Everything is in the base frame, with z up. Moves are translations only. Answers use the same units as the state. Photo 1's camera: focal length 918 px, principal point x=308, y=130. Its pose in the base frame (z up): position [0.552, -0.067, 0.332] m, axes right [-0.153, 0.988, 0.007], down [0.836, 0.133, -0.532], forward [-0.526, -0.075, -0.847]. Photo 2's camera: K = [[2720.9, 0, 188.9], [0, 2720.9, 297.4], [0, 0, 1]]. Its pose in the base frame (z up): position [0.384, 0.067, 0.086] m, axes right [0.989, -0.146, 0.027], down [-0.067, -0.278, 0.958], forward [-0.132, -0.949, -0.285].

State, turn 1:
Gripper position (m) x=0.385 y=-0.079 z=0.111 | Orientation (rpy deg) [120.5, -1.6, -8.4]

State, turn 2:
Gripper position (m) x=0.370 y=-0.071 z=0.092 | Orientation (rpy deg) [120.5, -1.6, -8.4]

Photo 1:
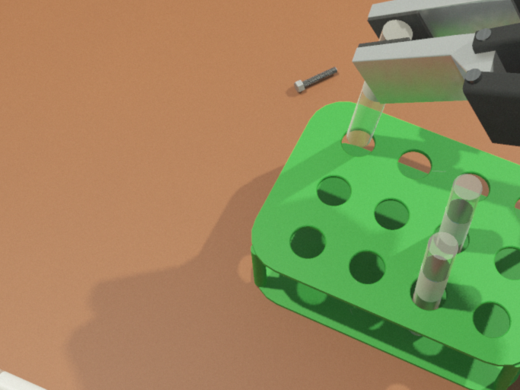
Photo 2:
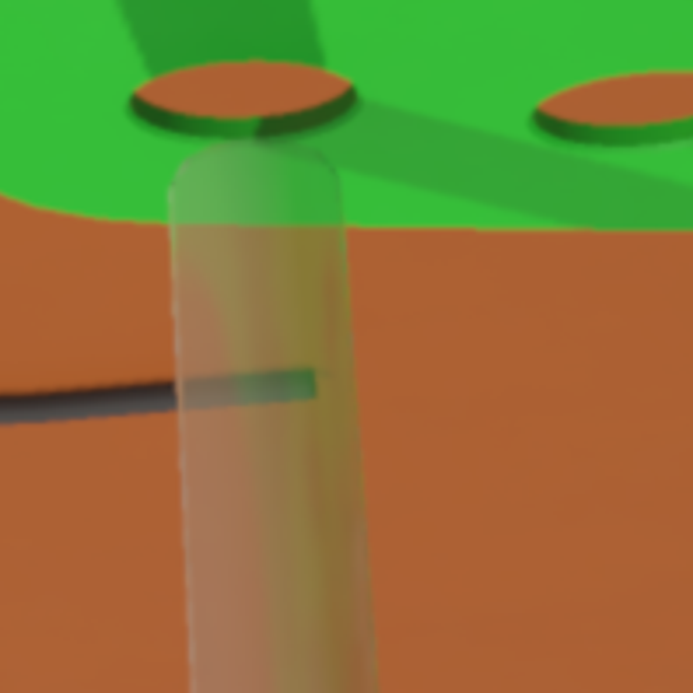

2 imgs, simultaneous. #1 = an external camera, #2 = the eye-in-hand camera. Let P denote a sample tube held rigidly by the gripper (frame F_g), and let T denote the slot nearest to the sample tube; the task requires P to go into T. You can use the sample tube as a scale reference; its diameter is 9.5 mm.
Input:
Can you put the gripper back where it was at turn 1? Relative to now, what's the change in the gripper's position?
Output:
x=0.015 y=-0.008 z=0.019
